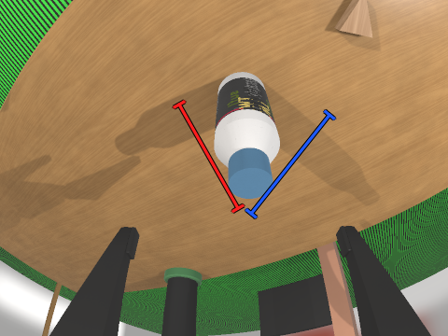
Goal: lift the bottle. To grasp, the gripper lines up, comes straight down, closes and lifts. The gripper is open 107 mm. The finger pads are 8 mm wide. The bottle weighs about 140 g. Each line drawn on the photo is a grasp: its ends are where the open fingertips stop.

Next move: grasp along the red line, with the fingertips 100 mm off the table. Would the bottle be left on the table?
Yes
